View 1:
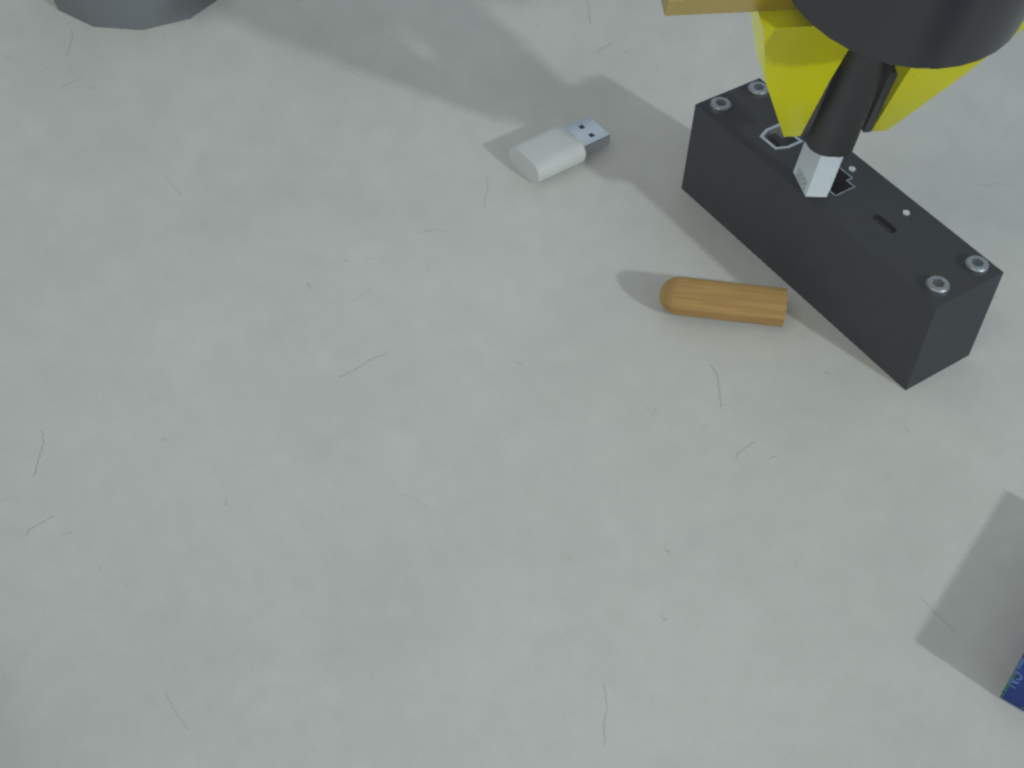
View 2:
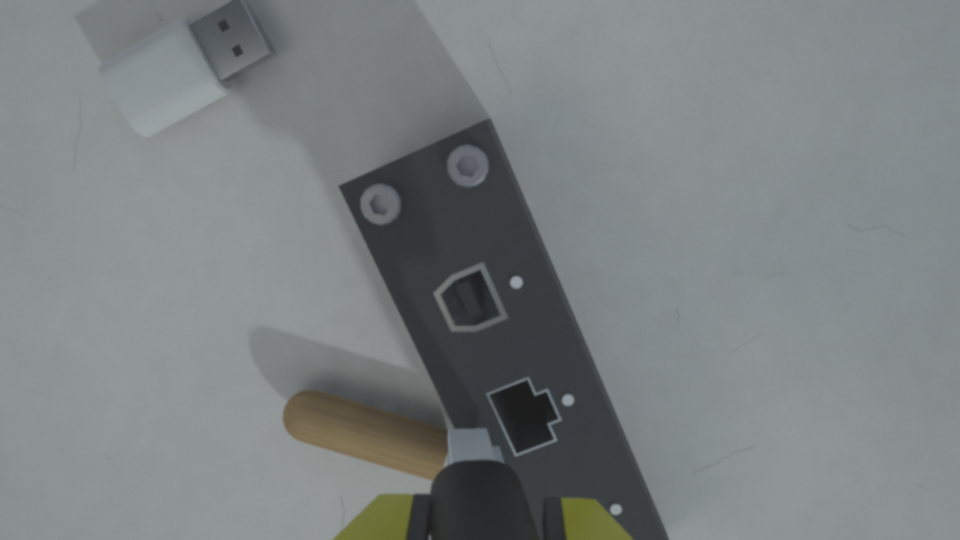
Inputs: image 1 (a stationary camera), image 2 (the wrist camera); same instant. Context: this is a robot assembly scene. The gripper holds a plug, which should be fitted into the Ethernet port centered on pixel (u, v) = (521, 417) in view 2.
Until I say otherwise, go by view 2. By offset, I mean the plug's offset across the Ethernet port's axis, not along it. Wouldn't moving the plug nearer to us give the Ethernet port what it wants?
Yes

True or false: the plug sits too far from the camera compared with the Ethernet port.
True

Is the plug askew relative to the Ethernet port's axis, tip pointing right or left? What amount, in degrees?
8° left

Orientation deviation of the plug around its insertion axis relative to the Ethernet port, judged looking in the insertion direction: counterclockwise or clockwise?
clockwise

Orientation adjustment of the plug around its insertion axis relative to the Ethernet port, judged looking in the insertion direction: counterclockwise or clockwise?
counterclockwise

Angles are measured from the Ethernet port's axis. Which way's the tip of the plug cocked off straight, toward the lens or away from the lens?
Away

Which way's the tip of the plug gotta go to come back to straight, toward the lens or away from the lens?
Toward

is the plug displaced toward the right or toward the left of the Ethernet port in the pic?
toward the left

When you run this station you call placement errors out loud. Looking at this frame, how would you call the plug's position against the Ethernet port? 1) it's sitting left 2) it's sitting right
1

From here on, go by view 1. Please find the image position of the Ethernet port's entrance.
(830, 179)

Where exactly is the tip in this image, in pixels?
(809, 185)

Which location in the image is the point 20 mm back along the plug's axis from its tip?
(831, 127)

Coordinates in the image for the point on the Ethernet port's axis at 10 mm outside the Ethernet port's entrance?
(837, 152)

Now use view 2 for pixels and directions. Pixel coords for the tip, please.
(466, 460)

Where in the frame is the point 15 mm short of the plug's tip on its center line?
(475, 504)

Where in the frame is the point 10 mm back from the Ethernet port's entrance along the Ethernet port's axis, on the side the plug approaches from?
(523, 444)

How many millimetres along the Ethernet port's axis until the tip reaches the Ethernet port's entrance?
4.1 mm

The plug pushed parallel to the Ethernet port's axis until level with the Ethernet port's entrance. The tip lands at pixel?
(468, 448)

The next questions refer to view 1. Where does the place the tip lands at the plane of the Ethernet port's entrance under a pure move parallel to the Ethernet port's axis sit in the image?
(806, 195)

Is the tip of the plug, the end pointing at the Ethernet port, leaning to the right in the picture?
No

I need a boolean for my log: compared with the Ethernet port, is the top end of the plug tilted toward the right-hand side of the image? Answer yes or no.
yes
